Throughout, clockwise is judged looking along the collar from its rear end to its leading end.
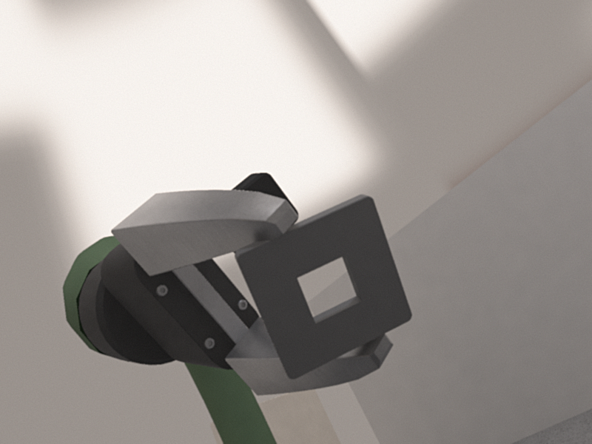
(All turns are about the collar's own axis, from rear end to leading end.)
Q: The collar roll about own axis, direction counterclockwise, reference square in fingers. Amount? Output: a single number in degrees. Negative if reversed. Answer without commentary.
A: 15
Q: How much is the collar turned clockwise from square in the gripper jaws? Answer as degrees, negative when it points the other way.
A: -15
